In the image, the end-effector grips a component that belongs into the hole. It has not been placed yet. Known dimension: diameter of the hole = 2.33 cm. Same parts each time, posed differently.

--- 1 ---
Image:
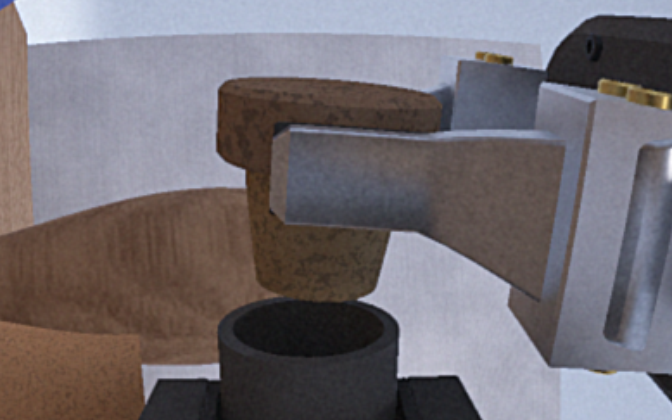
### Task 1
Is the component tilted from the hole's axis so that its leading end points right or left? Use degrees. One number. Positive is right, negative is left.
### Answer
-4

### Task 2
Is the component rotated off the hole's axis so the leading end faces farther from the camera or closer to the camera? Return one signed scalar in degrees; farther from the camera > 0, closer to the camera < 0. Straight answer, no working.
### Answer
1

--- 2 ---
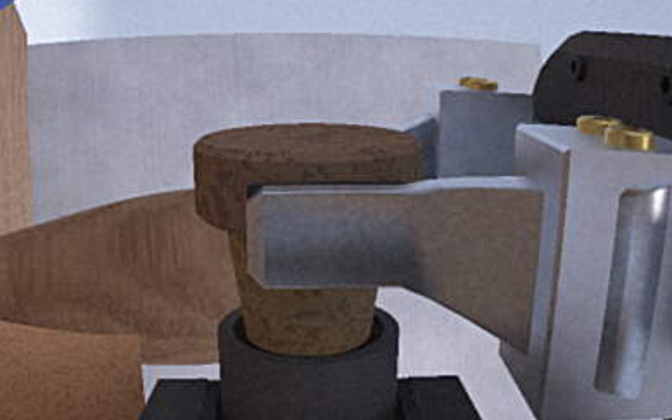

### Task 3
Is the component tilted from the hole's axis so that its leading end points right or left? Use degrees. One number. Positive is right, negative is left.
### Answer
0

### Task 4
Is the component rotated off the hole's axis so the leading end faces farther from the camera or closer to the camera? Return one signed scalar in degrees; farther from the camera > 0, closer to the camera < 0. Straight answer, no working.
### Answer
0
